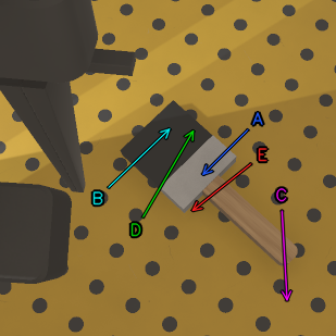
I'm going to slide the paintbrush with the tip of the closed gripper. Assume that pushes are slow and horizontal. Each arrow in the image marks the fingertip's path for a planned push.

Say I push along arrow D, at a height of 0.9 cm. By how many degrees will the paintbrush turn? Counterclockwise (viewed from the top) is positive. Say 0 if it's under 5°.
-35
